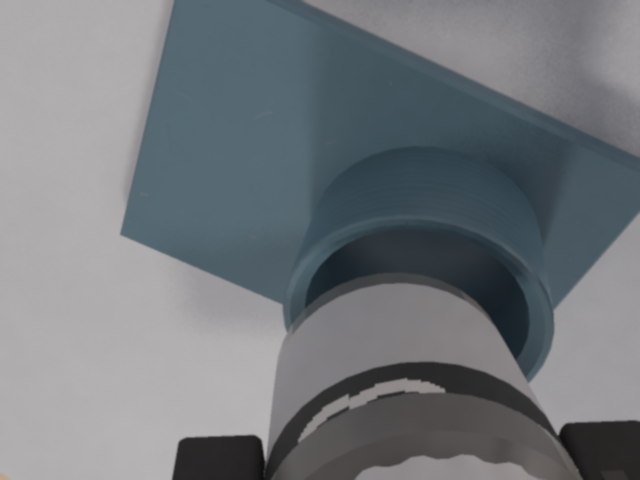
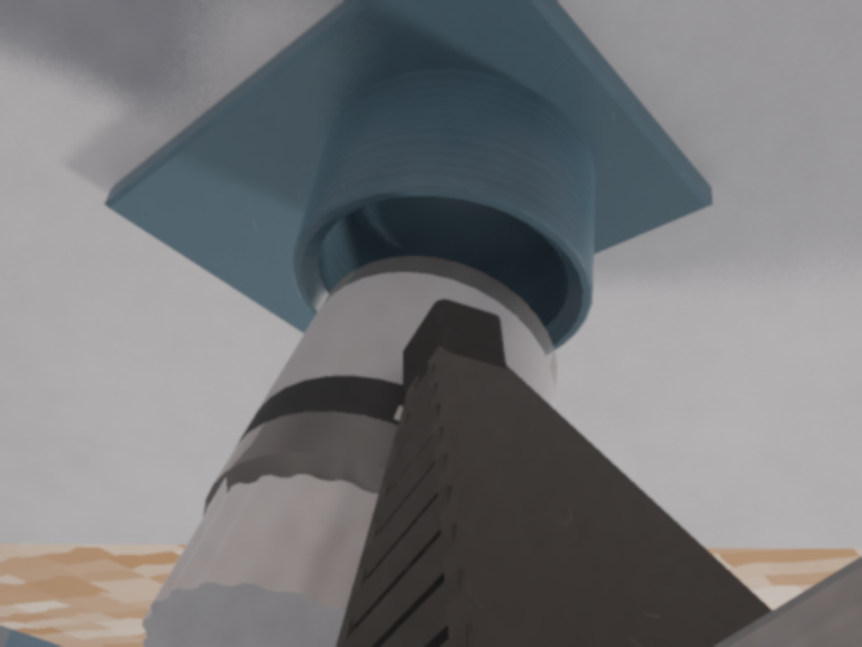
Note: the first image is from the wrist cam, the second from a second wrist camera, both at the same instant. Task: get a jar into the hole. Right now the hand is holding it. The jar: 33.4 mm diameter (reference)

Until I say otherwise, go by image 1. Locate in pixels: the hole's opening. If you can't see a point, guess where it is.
(412,330)
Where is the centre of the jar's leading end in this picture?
(389,370)
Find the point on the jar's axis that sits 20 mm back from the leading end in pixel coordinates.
(407,462)
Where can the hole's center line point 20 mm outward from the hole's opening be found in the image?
(401,435)
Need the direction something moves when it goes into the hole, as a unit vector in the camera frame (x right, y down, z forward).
[0.19, -0.56, 0.81]
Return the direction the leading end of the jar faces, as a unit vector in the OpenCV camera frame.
[-0.01, -0.35, 0.94]
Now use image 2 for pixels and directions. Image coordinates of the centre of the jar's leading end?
(437,351)
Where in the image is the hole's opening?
(440,294)
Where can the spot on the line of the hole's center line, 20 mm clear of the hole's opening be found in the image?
(421,422)
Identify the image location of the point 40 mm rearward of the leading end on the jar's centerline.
(338,599)
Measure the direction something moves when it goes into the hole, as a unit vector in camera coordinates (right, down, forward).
[0.12, -0.81, 0.57]
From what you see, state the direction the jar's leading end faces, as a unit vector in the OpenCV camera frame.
[0.26, -0.60, 0.76]
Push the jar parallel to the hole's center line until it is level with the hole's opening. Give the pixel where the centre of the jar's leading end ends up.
(443,309)
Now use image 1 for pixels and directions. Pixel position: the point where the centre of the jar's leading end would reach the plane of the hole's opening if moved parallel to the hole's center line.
(393,337)
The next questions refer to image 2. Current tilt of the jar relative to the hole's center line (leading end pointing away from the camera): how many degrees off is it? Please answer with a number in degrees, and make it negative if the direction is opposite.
+16
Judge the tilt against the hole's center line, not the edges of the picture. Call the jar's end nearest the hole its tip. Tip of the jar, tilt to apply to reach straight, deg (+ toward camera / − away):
16°
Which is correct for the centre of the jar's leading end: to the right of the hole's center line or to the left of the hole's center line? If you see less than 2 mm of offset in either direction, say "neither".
neither
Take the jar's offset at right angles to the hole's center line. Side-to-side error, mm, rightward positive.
0.8 mm
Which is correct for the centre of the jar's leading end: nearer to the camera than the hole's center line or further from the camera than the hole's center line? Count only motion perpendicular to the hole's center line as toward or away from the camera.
further
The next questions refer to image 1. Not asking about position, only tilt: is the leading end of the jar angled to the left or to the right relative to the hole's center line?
left
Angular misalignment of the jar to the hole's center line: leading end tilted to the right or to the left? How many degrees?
left, 11 deg
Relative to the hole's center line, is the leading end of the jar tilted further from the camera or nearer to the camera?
further
